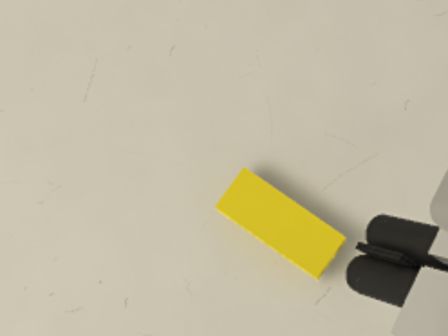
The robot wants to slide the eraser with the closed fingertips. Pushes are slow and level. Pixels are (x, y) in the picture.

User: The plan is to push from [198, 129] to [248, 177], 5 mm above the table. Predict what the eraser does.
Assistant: It slides along with almost no turn.
